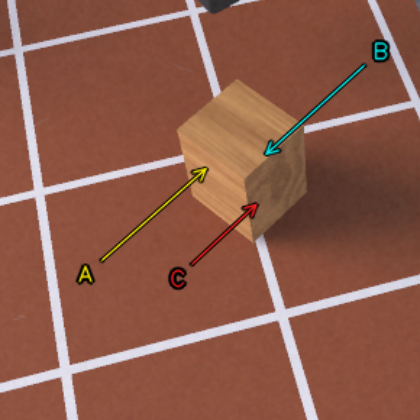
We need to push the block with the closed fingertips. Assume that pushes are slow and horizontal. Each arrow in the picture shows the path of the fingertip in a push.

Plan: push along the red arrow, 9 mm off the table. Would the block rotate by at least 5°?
Yes.
